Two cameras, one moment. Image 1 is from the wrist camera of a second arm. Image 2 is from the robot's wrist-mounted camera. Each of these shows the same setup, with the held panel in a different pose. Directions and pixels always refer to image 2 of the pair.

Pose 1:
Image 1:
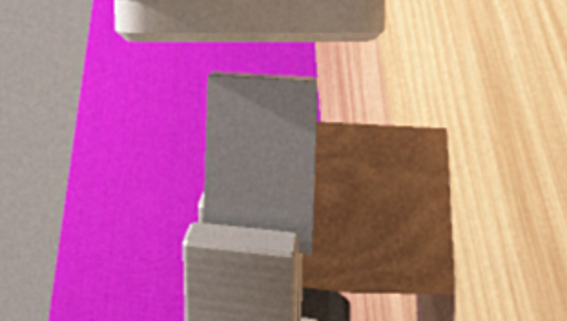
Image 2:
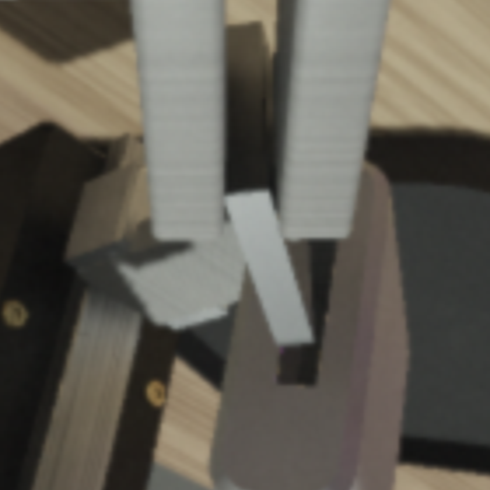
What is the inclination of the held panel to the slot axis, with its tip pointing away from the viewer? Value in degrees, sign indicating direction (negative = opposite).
+1
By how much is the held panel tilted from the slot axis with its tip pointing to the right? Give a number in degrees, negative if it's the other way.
+1
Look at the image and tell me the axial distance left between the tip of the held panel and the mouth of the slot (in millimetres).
8

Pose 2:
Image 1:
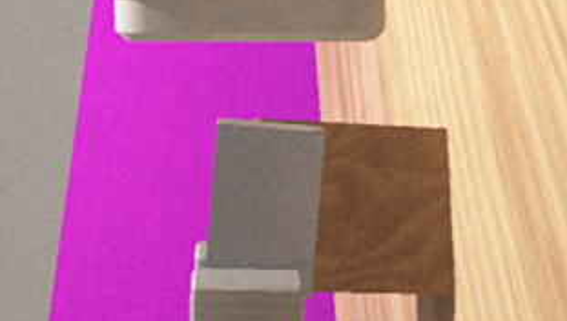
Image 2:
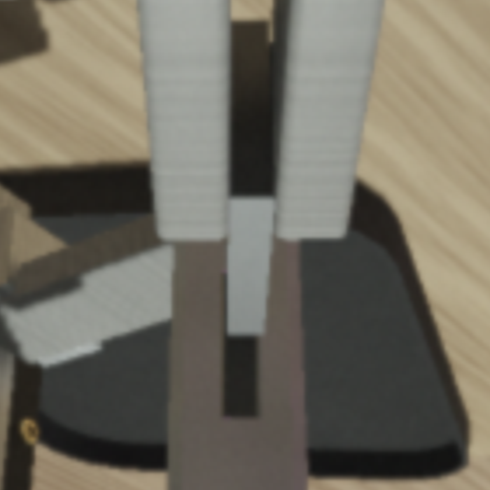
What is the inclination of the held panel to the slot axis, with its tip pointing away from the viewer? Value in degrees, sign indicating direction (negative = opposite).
+5
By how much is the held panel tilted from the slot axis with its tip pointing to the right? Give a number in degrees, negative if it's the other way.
0
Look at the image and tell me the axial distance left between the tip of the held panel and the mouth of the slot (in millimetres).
19

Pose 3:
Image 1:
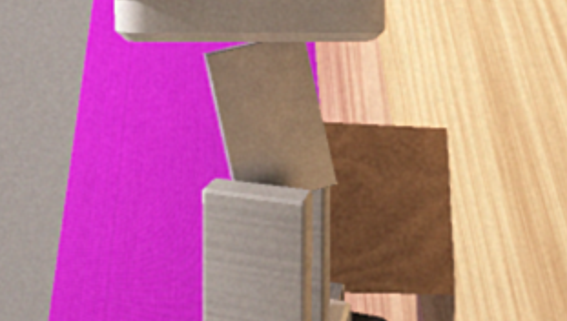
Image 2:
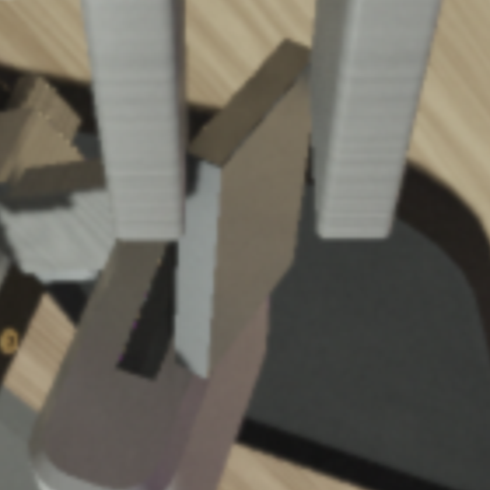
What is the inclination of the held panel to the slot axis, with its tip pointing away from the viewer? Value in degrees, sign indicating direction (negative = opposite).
-12
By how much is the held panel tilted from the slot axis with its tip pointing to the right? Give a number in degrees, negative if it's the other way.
-3
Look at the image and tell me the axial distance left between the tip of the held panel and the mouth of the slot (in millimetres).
3

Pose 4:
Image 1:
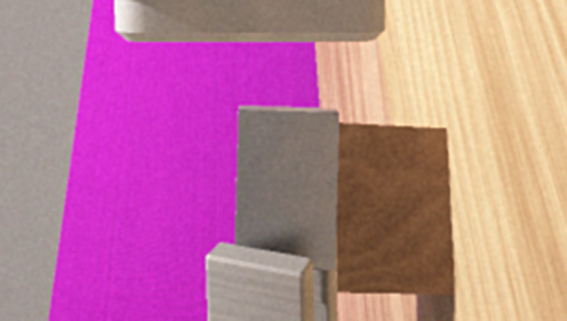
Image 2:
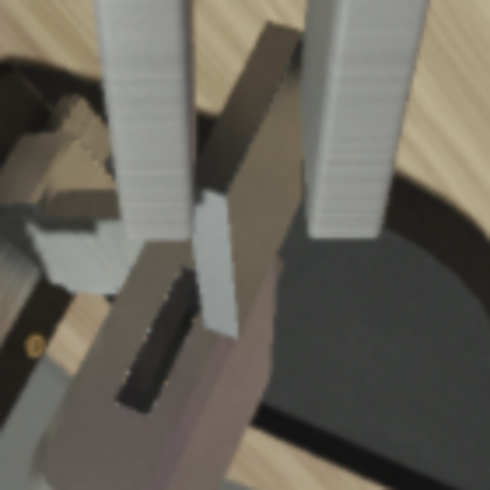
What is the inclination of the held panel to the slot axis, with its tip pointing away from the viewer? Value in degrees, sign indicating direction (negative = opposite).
+1
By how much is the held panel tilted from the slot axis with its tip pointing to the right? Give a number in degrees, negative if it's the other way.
+2
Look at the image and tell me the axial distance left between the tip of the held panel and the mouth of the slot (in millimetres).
18
